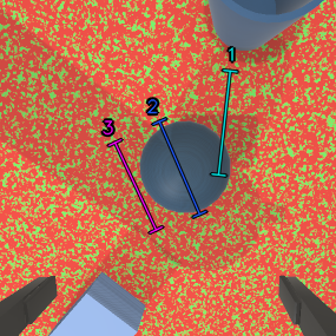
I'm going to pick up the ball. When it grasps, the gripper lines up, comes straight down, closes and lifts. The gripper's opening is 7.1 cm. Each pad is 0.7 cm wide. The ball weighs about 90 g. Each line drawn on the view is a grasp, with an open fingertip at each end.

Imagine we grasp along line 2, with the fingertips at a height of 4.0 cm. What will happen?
It's held firmly, and lifts cleanly.
